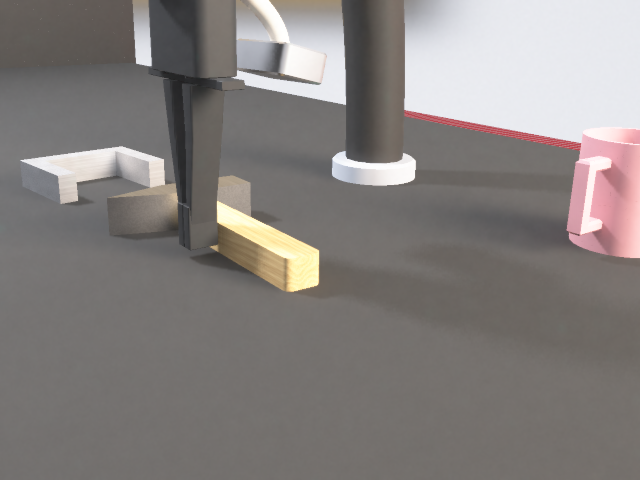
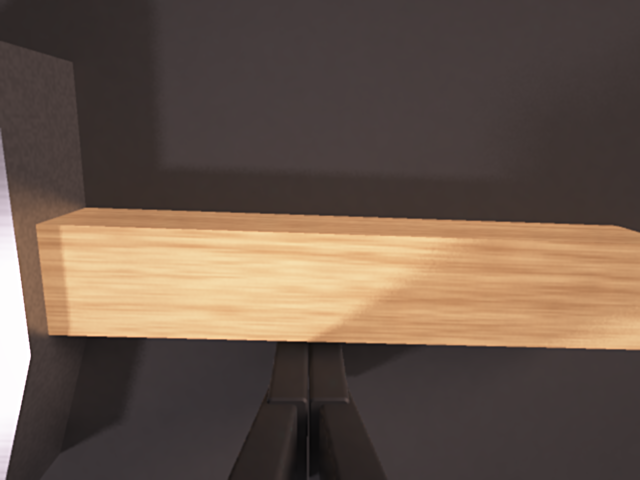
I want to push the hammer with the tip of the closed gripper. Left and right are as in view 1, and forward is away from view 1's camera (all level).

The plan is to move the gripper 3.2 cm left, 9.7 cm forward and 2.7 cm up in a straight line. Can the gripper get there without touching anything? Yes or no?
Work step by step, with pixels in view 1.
Path of the gripper's tip: [198, 244] to [177, 177]
Height above the table: 0.9 cm to 3.6 cm
After 1.5 cm, a finger hits the hammer at [213, 220].
Answer: No
